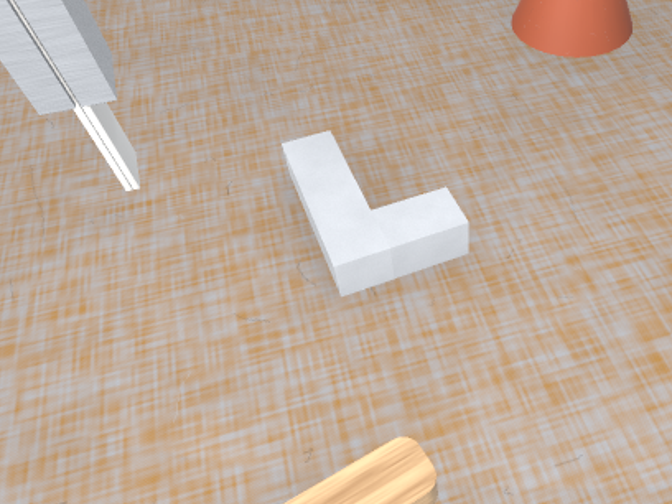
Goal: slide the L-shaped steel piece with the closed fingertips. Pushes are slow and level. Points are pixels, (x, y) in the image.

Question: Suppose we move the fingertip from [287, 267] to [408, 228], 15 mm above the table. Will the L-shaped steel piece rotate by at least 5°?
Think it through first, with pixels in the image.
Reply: In the image, it goes mostly right.
The center of mass is at [359, 215]. Projected to the push's height, it's at [358, 207].
The push's line passes below the center of mass.
Pushing right, below the center of mass, turns it counterclockwise.
Answer: Yes
